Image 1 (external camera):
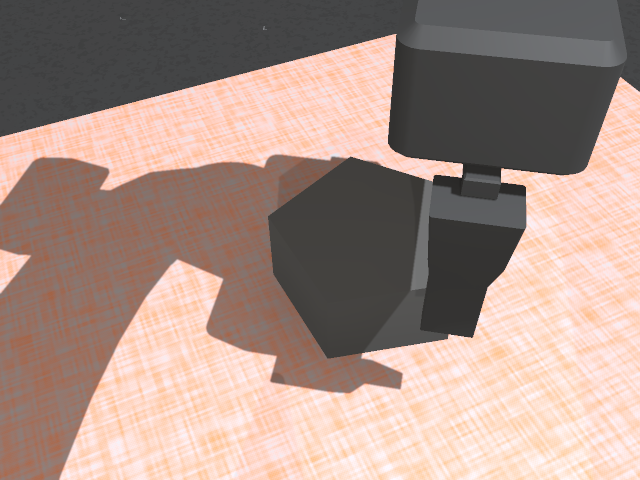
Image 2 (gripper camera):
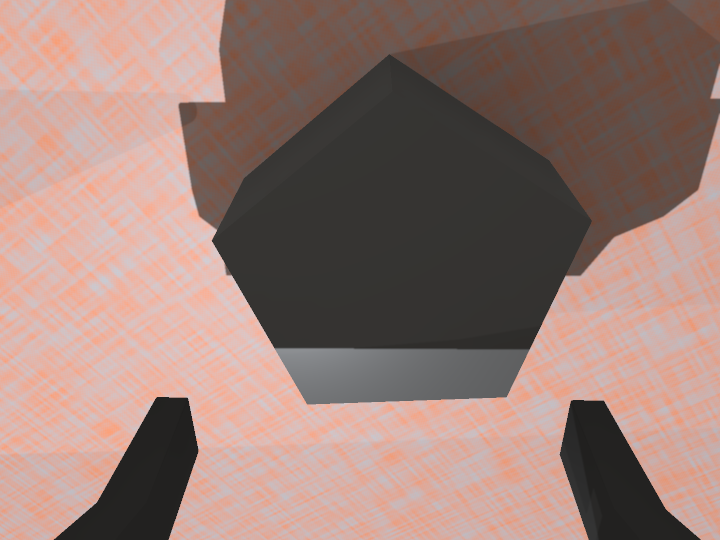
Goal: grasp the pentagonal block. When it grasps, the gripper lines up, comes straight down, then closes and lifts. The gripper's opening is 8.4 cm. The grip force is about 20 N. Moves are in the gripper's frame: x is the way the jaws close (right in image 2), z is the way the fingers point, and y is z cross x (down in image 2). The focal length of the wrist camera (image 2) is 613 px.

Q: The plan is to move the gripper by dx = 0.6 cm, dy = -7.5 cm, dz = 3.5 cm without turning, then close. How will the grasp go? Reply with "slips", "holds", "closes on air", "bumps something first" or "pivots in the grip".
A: slips

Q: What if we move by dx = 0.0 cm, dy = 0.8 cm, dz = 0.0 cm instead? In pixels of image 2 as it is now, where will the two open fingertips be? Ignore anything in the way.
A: (198, 450) and (559, 454)

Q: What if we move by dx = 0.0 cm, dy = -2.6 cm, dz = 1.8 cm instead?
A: (197, 286) and (561, 287)

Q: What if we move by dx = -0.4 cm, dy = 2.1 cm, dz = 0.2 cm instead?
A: (192, 483) and (534, 487)

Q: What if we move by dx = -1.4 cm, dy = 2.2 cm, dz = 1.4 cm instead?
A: (166, 446) and (483, 449)

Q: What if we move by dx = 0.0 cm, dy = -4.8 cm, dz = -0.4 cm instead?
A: (149, 245) and (611, 245)

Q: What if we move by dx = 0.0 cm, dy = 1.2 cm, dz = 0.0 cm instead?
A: (200, 462) and (557, 466)
